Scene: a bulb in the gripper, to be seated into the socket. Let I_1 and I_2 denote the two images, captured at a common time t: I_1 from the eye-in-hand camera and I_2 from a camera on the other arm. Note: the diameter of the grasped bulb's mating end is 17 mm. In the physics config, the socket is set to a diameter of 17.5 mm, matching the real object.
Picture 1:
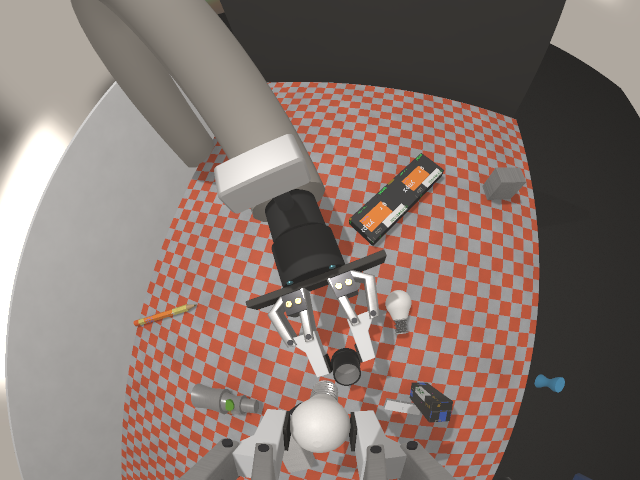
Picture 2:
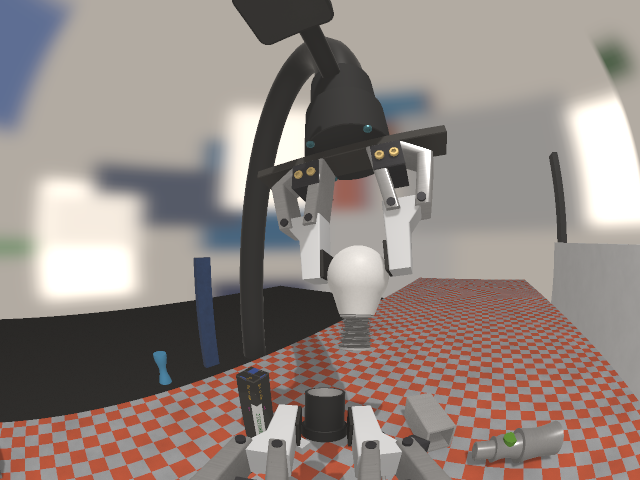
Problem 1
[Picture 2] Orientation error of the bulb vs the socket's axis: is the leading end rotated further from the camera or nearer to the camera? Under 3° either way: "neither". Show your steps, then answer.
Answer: If it were straight, the bulb would be seen about 85° from end-on
It's seen about 84° from end-on
Its back end leans 85 - 84 = 1° nearer to the camera, so its leading end points further from the camera
Final answer: neither
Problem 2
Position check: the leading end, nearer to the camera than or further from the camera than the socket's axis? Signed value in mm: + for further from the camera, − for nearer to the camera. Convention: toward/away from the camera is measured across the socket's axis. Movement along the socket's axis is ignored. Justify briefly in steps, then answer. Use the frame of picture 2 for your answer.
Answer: Picture 2: leading end at [355, 349], socket at [325, 392]
Picture 1: leading end at [325, 390], socket at [347, 374]
Let g be the gap along the axis, d the offset away from picture 2's camera, and s the offset to the right in picture 2
s ≈ 14.3 mm
In picture 2 it looks 20.8 mm out along the axis: 0.97 g + 0.26 d - 0.01 s = 20.8
In picture 1 it looks 9.0 mm out along the axis: 0.49 g + 0.86 d + 0.15 s = 9.0
Solving: g = 23.0 mm, d = -5.1 mm
Final answer: -5.1
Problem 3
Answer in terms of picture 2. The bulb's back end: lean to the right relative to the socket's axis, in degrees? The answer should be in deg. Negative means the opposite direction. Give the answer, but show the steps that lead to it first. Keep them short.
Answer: Leading end at [355, 349]
50 mm back along its center line: [358, 249]
If it were straight, that would be at [354, 250]
The difference has a component of 4.3 px to the right
At about 1.94 px/mm, that's 4.3 / 1.94 = 2.2 mm
Its back end leans asin(2.2 / 50) = 3° that way, so its leading end points to the left
Final answer: 3
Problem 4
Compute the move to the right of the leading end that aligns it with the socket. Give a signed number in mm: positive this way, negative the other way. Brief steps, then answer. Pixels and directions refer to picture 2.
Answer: Leading end at [355, 349], socket at [325, 392]
Gap along the axis ≈ 23.1 mm
Pushed straight in, it lands at [354, 394]
Its miss has a component of 29.3 px to the right
Scale that way ≈ 2.05 px/mm
Offset = 29.3 / 2.05 = 14.3 mm
Final answer: -14.3
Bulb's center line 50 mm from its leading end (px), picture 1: [317, 442]
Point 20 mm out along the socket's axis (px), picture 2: [325, 354]
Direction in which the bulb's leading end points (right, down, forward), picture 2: [-0.06, 0.95, -0.31]
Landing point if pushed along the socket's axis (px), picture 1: [326, 373]
